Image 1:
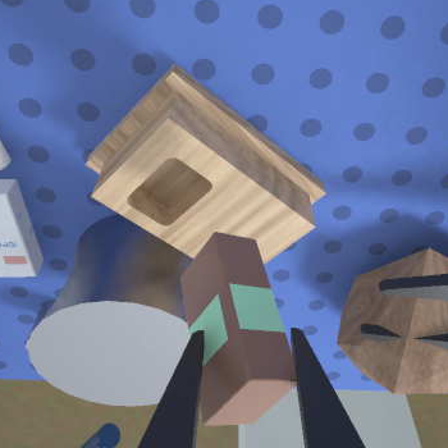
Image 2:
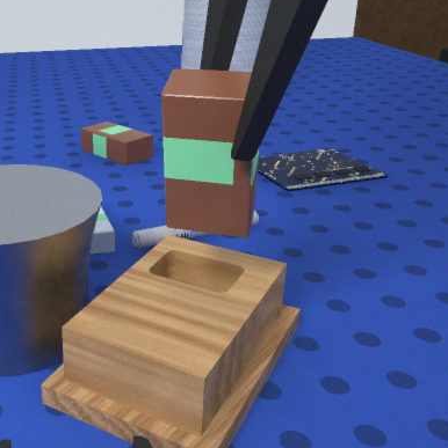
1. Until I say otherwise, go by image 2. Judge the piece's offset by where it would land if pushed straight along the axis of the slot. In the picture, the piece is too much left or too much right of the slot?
Too much right
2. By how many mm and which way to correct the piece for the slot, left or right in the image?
3.9 mm left
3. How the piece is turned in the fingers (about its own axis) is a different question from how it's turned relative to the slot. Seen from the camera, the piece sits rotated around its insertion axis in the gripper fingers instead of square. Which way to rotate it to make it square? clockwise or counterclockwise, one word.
counterclockwise
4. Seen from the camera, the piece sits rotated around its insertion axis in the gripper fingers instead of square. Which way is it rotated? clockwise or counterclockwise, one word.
clockwise
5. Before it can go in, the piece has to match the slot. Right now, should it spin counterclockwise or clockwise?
clockwise
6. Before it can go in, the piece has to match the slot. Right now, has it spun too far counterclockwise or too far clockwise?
counterclockwise
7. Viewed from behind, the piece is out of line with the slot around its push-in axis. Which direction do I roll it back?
Clockwise
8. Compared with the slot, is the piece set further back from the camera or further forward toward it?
Further forward
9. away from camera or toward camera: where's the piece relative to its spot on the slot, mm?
toward camera, 19.3 mm
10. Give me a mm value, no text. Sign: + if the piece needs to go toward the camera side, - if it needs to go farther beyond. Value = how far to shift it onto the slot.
-19.3
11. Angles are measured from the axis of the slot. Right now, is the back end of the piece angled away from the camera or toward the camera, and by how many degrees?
Toward the camera, 14.3 degrees
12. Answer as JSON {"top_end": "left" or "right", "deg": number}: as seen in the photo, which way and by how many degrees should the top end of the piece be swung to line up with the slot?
{"top_end": "right", "deg": 1.9}
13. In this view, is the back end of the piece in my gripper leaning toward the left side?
Yes
